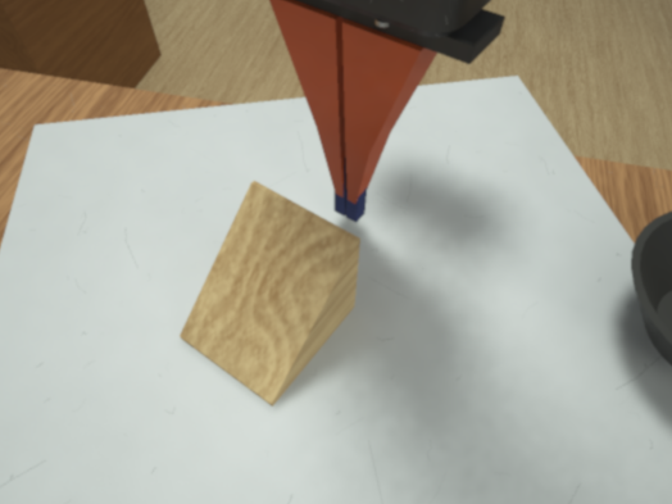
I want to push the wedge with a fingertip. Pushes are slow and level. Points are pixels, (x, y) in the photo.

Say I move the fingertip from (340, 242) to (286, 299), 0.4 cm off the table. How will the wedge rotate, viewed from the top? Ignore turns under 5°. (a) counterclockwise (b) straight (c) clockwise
b
